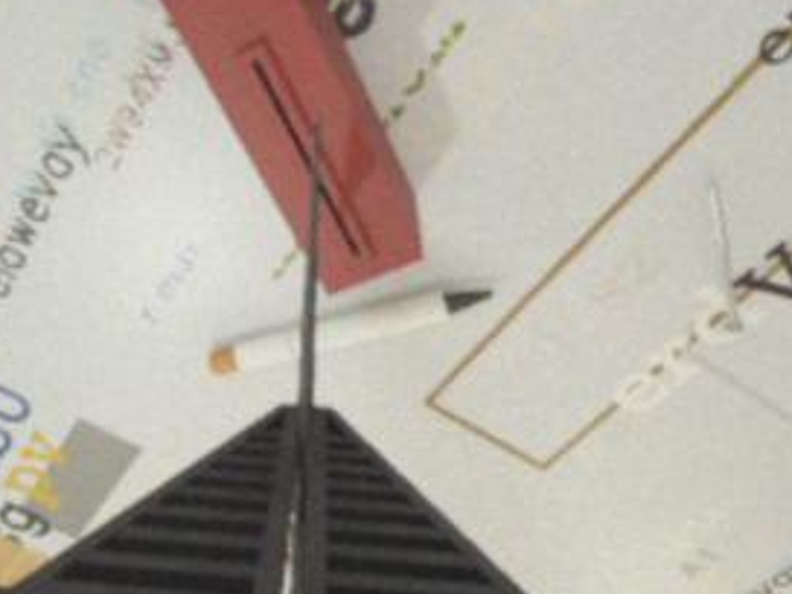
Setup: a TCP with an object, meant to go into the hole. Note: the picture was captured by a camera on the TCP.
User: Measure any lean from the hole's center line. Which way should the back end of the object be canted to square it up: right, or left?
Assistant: It should be canted left.
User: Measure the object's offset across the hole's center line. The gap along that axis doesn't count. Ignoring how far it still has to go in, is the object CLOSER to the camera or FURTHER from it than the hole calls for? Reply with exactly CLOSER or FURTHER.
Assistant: FURTHER
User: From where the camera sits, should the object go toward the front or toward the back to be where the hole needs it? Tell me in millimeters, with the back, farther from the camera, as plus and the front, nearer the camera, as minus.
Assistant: -3.1 mm
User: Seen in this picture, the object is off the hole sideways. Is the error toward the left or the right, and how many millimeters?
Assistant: Toward the right, 1.7 mm
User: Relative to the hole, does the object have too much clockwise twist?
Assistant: Yes.
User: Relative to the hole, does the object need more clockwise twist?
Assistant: No.
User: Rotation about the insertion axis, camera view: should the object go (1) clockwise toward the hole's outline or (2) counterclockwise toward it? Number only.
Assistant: 2
